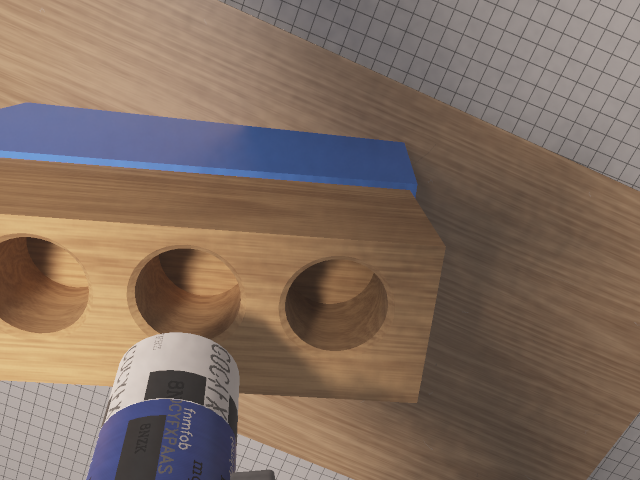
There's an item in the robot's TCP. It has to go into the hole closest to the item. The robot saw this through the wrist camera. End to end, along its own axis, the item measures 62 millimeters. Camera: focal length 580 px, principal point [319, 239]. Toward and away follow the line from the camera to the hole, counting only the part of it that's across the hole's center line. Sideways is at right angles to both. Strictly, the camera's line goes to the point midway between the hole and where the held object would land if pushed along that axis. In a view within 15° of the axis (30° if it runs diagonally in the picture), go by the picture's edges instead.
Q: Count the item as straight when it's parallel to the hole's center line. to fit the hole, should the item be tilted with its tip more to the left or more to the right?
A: right
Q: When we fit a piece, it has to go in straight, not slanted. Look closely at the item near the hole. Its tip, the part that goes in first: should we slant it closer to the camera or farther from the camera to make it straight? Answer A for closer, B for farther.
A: B
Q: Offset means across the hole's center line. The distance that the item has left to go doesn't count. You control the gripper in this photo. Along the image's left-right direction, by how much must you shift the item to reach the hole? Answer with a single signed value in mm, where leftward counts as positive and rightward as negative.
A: +5.5 mm
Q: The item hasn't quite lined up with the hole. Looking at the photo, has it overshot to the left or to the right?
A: It has overshot to the right.
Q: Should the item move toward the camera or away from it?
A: toward
